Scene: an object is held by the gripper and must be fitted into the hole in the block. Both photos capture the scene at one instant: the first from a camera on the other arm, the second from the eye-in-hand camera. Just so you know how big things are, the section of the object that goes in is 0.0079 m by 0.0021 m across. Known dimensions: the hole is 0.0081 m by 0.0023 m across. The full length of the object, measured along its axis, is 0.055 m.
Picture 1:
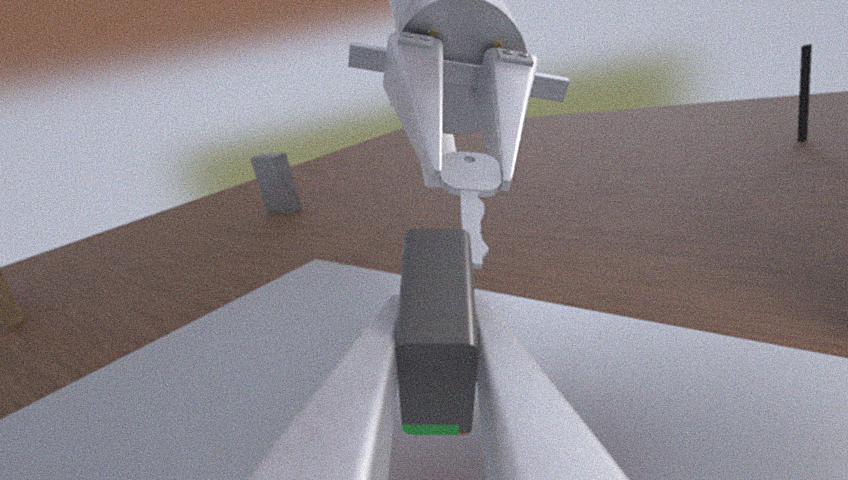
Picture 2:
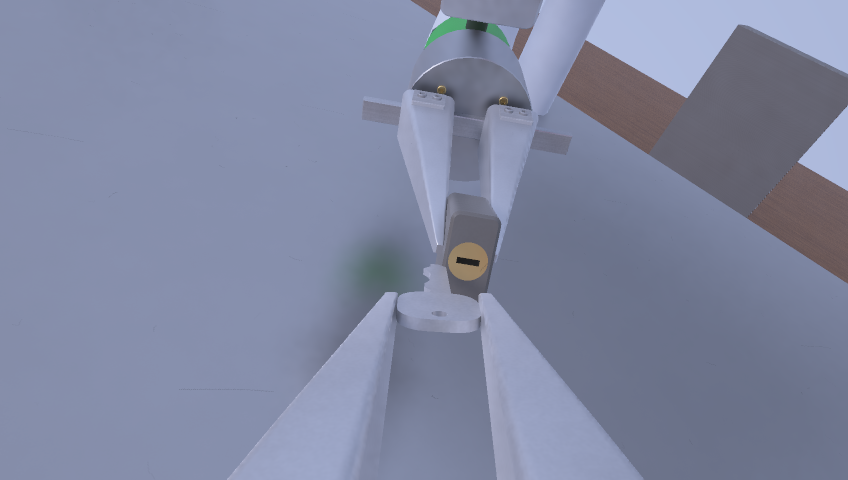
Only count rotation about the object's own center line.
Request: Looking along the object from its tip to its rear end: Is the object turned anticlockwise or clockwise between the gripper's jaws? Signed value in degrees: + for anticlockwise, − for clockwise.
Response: 4

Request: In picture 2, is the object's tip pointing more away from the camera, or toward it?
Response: Away
